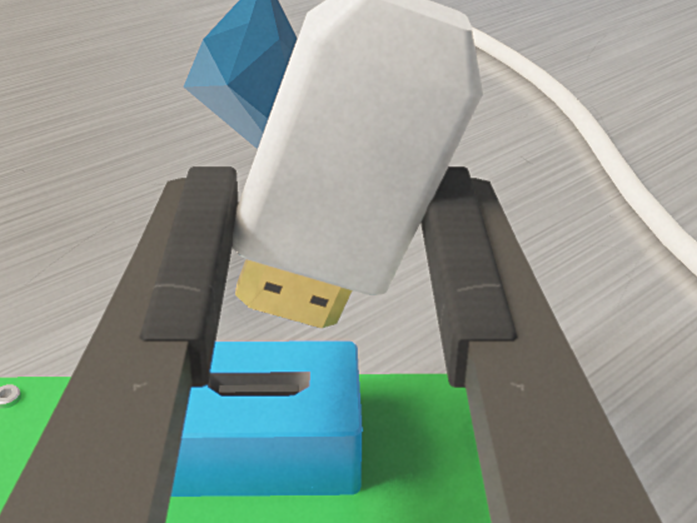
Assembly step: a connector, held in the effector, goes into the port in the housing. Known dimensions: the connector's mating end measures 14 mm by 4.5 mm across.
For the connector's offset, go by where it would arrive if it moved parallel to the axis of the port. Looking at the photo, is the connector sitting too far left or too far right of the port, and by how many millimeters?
Too far right, 4 mm

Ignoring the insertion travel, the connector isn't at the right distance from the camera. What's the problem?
It's too close to the camera.

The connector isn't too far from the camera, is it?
No, it isn't.

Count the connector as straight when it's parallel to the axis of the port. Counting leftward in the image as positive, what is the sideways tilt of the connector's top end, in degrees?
-20°

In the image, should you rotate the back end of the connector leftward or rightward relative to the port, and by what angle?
Leftward, 20°
